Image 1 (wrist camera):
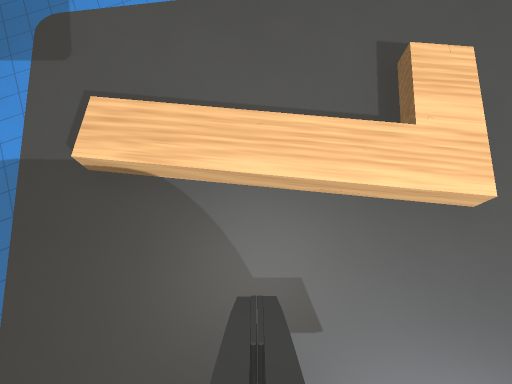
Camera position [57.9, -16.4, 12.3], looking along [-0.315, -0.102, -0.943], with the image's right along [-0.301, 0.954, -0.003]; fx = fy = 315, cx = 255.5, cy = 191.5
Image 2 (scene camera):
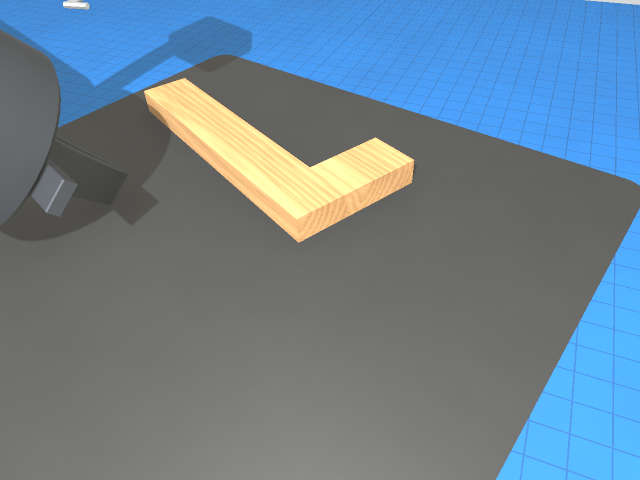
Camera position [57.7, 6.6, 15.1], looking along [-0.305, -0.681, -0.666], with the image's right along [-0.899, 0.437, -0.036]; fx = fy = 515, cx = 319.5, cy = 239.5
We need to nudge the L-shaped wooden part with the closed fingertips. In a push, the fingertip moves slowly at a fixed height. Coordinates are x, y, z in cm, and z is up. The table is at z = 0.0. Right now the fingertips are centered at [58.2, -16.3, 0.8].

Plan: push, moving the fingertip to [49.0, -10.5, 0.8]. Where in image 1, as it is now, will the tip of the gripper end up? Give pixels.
[458, 131]

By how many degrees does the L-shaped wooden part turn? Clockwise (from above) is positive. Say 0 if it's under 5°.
-18
